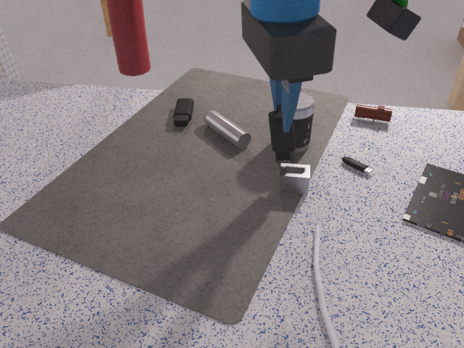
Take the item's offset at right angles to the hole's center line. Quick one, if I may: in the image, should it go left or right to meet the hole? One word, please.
right
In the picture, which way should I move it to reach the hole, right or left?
right
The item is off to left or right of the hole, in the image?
Left
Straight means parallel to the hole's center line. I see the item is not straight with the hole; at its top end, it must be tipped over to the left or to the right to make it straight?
It must be tipped to the right.
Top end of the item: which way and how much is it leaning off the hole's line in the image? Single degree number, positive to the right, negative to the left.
-8°
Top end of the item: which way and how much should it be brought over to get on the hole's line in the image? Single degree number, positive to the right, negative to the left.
8°
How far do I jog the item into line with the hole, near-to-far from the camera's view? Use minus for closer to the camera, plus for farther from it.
-8.1 mm
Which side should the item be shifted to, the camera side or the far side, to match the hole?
The camera side, 8.1 mm.
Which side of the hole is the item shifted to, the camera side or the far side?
The far side, 8.1 mm.
